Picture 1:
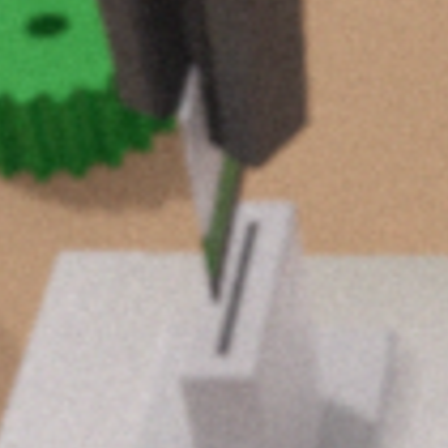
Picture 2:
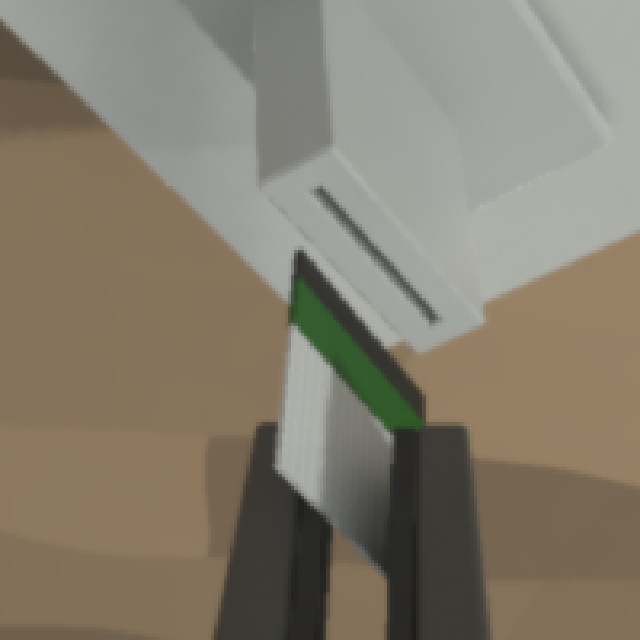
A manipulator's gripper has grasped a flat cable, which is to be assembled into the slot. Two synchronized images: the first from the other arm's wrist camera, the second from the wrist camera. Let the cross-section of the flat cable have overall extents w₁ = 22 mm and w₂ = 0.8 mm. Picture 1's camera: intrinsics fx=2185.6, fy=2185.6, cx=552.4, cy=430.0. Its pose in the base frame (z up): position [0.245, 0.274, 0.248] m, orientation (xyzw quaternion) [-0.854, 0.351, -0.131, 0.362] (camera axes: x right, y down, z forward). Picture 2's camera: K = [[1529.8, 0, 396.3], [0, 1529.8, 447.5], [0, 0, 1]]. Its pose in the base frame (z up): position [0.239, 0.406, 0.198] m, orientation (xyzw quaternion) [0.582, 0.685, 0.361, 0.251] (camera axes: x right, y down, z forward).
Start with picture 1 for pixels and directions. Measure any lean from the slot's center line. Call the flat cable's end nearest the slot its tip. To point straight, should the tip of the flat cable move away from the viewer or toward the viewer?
toward

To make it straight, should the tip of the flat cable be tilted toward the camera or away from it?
The tip should be tilted 7° toward the camera.

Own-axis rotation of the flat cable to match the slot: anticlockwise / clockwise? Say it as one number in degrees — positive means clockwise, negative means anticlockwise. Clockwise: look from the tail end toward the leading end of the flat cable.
0

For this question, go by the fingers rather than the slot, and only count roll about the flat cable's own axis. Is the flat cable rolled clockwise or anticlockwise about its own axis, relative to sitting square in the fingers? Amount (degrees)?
Anticlockwise, 31 degrees

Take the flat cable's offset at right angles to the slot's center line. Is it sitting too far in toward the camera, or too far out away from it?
Too far in toward the camera

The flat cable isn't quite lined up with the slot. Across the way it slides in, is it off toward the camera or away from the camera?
toward
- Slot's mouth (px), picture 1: [238, 285]
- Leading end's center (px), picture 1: [231, 226]
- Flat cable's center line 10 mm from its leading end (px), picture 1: [220, 159]
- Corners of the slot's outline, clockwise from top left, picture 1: [248, 220], [259, 220], [227, 354], [216, 353]
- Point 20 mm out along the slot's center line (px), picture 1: [213, 140]
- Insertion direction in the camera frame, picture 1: [0.03, 0.71, 0.70]
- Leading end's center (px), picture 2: [363, 327]
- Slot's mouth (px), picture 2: [378, 260]
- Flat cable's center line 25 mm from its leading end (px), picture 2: [352, 532]
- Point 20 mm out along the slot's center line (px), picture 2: [393, 415]
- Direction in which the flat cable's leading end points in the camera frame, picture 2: [0.02, -0.74, 0.68]
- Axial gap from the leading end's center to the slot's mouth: 10.3 mm
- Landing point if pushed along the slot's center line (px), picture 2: [356, 250]
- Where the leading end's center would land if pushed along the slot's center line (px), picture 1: [244, 299]

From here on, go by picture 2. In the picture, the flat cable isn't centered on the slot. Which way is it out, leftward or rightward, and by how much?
Leftward, 2.0 mm

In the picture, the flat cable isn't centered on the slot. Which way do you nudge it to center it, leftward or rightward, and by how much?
Rightward, 2.0 mm

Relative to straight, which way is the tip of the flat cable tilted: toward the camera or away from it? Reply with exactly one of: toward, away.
away
